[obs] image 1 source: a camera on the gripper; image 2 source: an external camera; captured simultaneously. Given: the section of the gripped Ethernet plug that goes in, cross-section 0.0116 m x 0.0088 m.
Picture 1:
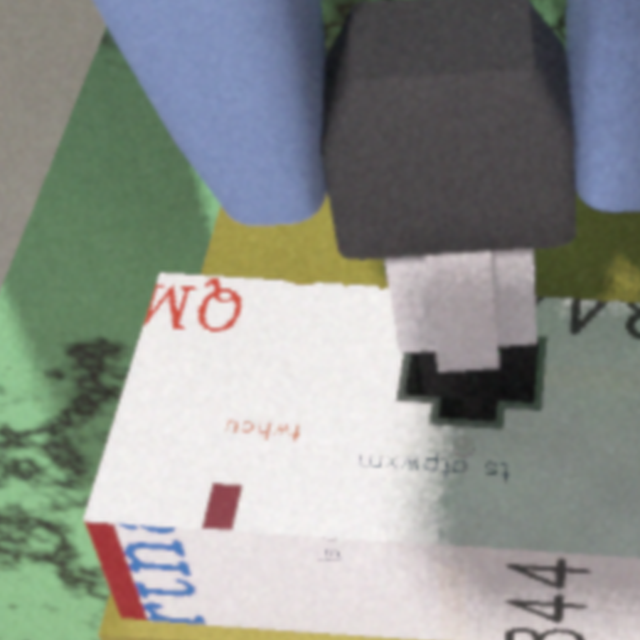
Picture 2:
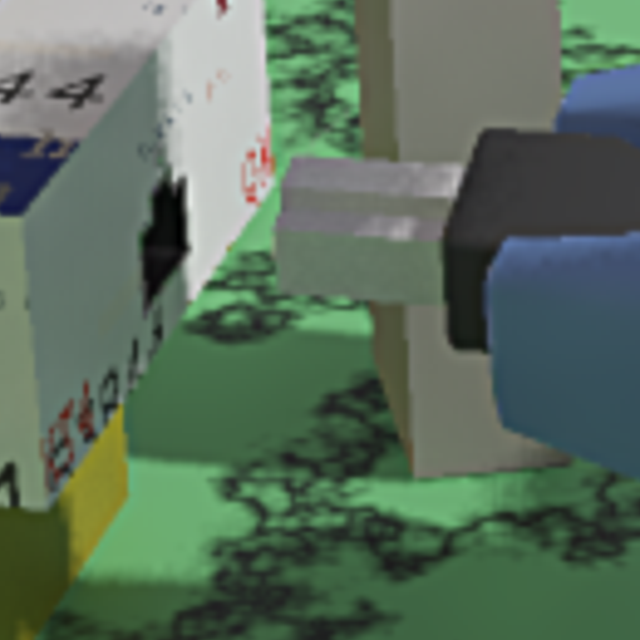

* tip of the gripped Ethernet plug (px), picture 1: (466, 318)
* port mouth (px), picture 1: (472, 368)
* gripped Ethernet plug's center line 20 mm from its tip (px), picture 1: (451, 156)
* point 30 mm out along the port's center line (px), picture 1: (467, 144)
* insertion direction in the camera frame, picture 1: [-0.02, 0.71, 0.70]
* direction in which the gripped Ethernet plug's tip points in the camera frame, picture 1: [0.02, 0.72, 0.69]
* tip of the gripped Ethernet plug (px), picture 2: (289, 223)
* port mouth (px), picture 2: (164, 244)
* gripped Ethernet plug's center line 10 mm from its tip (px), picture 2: (405, 232)
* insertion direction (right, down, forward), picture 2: [-0.89, -0.07, 0.44]
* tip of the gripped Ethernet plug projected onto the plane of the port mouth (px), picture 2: (162, 213)
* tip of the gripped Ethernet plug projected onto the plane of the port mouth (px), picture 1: (468, 395)

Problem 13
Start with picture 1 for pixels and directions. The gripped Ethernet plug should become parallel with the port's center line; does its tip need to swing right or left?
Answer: left

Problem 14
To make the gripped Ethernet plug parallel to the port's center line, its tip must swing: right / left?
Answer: left

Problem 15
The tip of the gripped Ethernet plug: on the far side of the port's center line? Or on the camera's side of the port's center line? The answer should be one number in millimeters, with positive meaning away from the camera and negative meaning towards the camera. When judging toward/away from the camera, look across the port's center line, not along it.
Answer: -2.9

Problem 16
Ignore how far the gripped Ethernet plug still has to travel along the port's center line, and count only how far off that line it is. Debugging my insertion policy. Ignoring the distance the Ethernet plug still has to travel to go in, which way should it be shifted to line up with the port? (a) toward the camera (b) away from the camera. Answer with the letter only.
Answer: b

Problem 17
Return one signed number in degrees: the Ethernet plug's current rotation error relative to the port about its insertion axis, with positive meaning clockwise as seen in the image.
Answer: -8

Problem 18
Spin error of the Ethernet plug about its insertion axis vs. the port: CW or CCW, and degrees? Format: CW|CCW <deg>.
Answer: CCW 8

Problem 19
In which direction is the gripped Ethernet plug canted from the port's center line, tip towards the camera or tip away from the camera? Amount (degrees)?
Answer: 1° towards
